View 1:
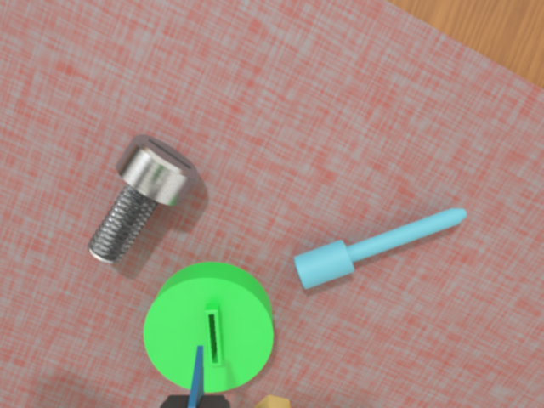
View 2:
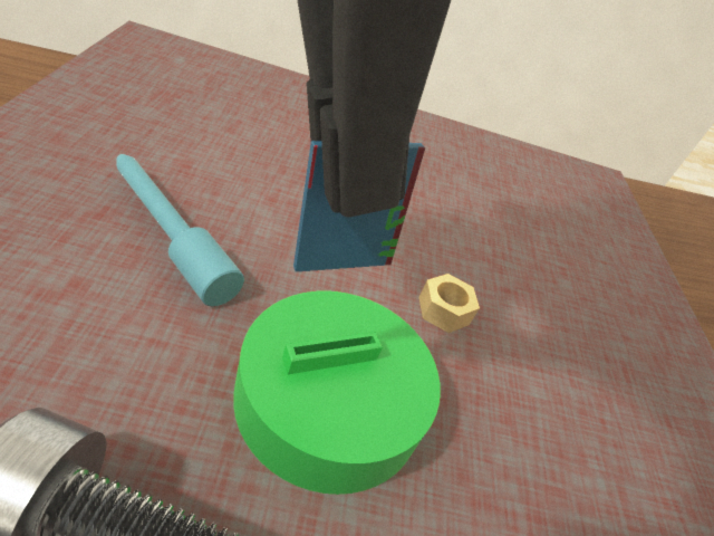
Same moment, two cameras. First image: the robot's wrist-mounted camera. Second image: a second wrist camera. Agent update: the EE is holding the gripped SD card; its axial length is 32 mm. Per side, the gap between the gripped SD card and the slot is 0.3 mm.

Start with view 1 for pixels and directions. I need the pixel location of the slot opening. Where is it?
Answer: (213, 339)
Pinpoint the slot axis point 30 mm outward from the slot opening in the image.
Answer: (203, 386)
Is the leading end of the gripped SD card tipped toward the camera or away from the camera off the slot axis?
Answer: Away
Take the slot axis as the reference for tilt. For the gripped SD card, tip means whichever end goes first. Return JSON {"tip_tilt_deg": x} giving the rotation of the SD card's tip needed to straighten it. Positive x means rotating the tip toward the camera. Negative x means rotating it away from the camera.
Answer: {"tip_tilt_deg": 4}
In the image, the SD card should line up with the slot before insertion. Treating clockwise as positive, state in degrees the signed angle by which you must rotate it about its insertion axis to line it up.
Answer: -3°
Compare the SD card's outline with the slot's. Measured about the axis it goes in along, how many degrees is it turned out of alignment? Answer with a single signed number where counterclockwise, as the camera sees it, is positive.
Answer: -3 degrees
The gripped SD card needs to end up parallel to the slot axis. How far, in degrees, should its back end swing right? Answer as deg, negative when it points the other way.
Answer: -3
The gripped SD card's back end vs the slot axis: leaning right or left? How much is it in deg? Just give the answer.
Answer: Right, 3°
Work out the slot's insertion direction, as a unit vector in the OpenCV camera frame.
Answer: [-0.03, -0.25, 0.97]
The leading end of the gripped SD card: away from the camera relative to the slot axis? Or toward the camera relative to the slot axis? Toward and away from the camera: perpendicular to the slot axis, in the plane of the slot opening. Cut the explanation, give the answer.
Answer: Toward
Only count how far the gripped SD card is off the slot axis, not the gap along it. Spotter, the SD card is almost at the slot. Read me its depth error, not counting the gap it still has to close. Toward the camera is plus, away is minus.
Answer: +5.8 mm
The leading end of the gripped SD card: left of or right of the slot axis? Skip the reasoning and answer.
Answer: Left
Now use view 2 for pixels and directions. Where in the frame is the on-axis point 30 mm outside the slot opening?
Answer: (363, 269)
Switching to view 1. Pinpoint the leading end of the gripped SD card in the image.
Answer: (201, 375)
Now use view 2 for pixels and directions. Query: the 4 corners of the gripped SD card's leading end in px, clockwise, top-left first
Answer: (293, 266), (387, 260), (390, 265), (295, 272)
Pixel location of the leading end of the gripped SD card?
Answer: (343, 266)
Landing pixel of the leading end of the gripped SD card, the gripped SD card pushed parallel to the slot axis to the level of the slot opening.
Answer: (316, 348)
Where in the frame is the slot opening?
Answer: (335, 345)
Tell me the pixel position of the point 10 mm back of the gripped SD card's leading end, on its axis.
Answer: (350, 232)
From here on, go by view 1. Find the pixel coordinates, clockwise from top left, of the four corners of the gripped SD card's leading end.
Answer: (197, 345), (203, 345), (204, 404), (198, 405)
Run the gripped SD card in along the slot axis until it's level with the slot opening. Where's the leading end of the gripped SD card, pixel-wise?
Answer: (211, 326)
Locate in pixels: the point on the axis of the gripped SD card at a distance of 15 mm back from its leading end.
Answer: (197, 404)
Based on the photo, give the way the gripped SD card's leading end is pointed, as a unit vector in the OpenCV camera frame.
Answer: [-0.10, -0.20, 0.98]
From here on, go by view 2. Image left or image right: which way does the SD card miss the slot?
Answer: Image left
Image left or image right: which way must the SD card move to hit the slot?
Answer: Image right
